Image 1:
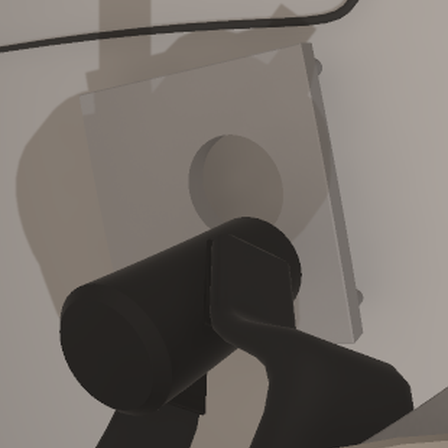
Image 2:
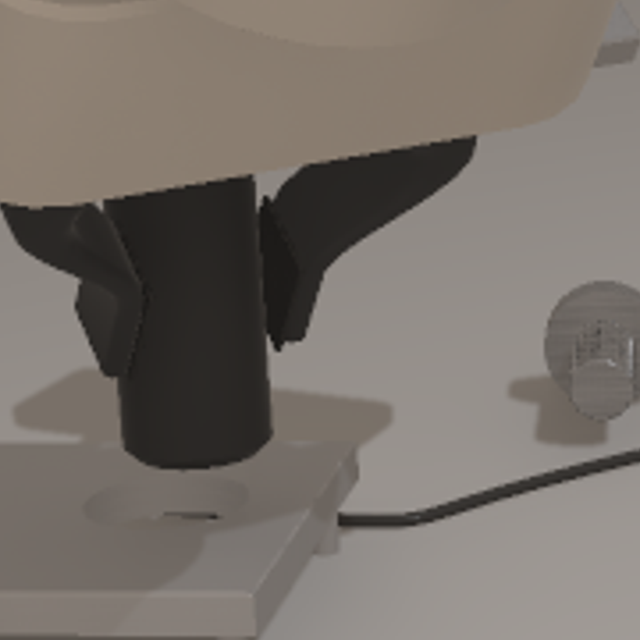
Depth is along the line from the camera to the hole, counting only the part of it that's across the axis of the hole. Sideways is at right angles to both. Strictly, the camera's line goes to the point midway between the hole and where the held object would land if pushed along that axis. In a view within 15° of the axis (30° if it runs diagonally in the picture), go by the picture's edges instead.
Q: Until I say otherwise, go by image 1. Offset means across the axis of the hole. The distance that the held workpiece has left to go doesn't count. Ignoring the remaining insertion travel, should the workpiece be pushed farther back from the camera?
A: Yes.
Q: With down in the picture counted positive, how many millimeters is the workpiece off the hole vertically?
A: 18.5 mm
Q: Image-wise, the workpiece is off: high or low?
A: Low
